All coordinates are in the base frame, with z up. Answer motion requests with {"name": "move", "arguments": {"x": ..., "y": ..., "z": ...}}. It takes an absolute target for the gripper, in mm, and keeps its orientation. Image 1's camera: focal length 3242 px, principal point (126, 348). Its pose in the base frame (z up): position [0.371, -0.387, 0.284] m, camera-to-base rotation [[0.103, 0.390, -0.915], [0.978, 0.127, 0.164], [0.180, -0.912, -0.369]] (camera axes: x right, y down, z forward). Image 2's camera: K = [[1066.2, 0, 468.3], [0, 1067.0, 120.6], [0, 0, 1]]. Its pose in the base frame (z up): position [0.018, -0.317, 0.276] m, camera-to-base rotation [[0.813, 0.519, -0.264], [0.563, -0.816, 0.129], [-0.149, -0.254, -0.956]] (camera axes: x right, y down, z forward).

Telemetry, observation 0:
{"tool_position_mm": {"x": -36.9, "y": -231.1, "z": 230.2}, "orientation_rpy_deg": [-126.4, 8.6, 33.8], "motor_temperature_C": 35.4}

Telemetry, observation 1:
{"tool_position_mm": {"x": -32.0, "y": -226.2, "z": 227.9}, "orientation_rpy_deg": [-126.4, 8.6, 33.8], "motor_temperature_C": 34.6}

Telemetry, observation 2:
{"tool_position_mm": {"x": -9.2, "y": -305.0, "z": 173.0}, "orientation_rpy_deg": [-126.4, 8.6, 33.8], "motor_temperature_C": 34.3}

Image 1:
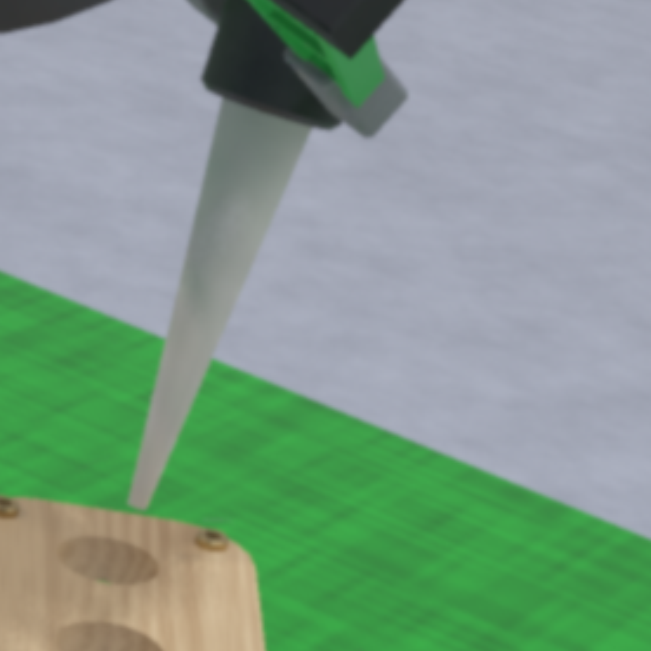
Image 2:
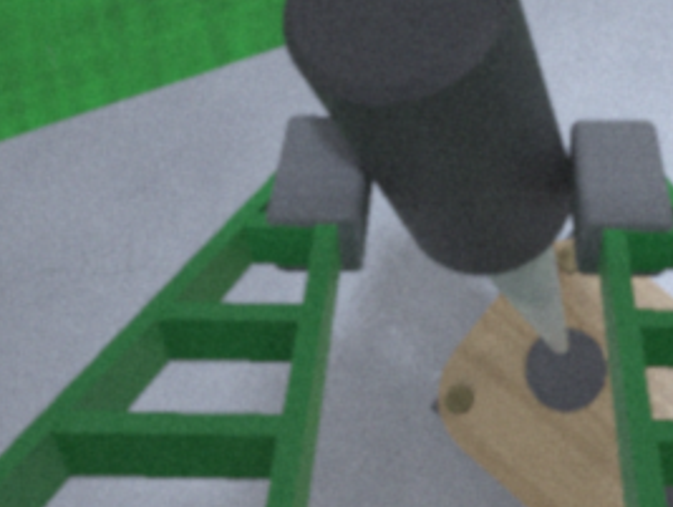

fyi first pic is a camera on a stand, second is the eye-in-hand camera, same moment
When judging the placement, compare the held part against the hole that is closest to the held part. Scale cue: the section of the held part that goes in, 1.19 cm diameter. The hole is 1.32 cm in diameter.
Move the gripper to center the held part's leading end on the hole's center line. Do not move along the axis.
{"name": "move", "arguments": {"x": -7.4, "y": -307.6, "z": 173.0}}
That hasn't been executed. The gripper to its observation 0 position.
{"name": "move", "arguments": {"x": -36.9, "y": -231.1, "z": 230.2}}
